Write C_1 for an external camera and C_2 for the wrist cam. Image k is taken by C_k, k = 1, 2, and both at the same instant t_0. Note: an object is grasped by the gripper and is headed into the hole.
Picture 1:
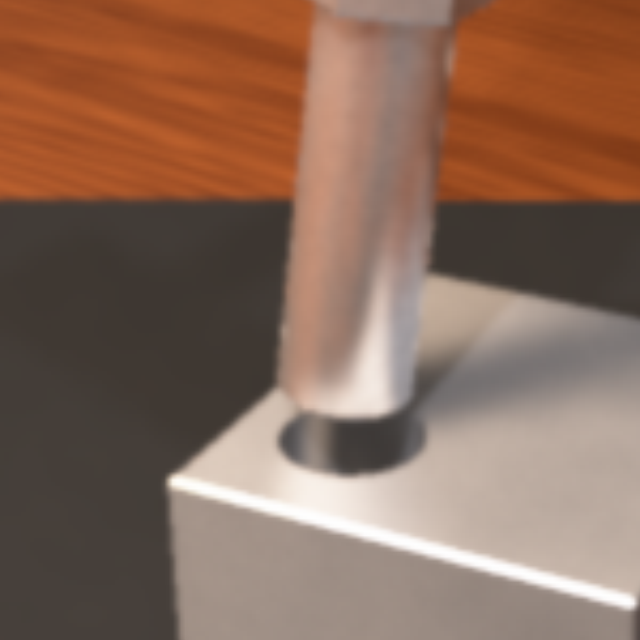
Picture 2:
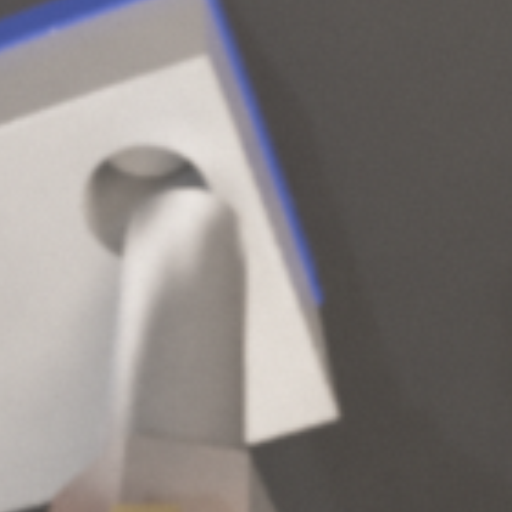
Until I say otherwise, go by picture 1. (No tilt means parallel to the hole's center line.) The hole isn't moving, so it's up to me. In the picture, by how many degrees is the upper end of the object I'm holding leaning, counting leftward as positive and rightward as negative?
-7.5°
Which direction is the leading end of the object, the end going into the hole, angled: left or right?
left
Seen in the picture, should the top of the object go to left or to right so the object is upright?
left
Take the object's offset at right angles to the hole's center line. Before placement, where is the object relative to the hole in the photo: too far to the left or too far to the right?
It's too far to the left.
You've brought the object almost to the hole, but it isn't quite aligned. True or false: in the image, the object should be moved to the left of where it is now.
False
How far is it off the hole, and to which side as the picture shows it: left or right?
1 mm to the left
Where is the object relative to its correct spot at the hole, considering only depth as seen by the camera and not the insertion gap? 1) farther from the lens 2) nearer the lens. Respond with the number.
1
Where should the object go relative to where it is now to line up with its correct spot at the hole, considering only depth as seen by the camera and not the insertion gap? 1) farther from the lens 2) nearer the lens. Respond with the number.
2
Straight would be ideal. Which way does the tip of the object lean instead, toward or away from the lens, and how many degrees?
Toward the lens, 2.4°
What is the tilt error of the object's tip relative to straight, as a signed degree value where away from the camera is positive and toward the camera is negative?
-2.4°
